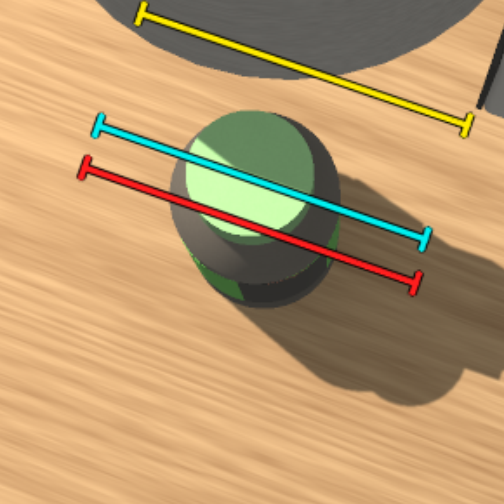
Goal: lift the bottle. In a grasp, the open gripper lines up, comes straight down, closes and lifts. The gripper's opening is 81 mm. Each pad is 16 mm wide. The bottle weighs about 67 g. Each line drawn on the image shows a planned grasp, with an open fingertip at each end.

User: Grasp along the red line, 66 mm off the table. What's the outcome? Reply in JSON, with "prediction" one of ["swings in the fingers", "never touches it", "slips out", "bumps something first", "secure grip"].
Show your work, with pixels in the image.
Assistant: Open fingertips: (84, 167) and (415, 283)
Way in: clear.
The fingers overlap it by 22 mm from their tips.
Width at the pads: 34 mm
Once gripped, the pads press on it about 30° from head-on.
Weight: about 67 g
Center of mass: (258, 210), 7 mm horizontally from the middle of where it's gripped
The pads can hold that.
Answer: {"prediction": "secure grip"}
